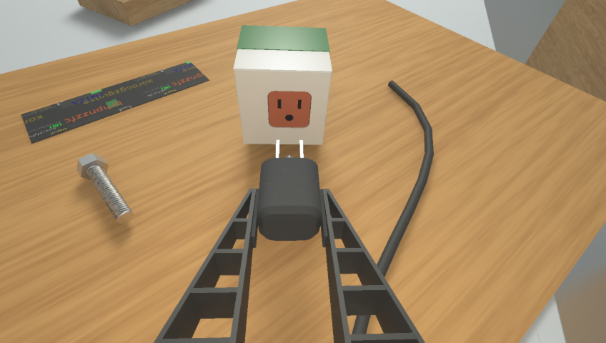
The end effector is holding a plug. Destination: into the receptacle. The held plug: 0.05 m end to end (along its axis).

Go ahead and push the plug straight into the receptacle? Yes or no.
Yes. It's lined up and straight, so guide it straight in.

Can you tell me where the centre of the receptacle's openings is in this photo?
[289, 110]

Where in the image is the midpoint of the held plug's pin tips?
[289, 150]

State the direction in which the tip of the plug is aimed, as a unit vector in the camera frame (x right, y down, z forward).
[-0.03, -0.75, 0.66]

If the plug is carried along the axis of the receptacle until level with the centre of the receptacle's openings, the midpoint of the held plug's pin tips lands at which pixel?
[289, 110]
